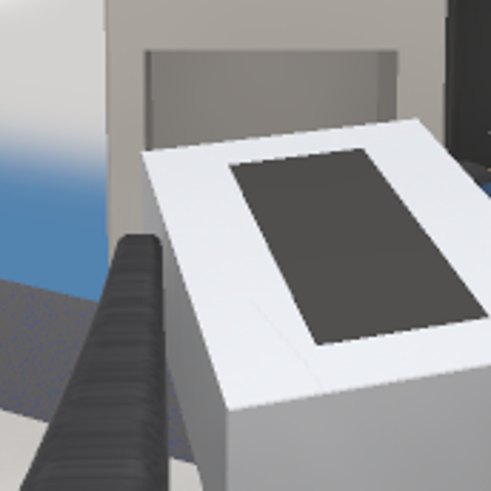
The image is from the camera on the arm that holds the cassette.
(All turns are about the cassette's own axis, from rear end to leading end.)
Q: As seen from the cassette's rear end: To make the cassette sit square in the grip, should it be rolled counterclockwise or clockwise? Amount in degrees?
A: 0°
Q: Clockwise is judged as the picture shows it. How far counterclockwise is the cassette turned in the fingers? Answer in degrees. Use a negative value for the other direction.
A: 0
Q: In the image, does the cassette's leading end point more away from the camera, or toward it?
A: away
